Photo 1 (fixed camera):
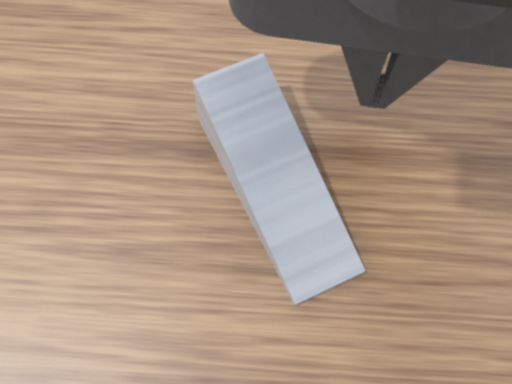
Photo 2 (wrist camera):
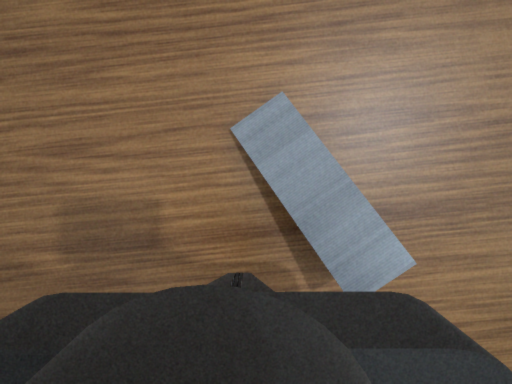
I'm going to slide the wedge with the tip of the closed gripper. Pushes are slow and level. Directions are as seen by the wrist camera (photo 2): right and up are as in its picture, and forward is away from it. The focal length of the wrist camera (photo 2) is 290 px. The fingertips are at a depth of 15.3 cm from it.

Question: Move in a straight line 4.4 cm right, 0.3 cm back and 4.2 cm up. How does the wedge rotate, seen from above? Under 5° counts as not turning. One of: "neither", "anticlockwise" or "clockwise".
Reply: clockwise

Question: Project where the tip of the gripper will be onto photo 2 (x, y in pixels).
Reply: [324, 197]

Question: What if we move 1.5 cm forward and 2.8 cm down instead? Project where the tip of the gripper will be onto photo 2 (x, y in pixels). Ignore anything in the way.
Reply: [241, 317]

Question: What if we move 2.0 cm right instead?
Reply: [278, 276]
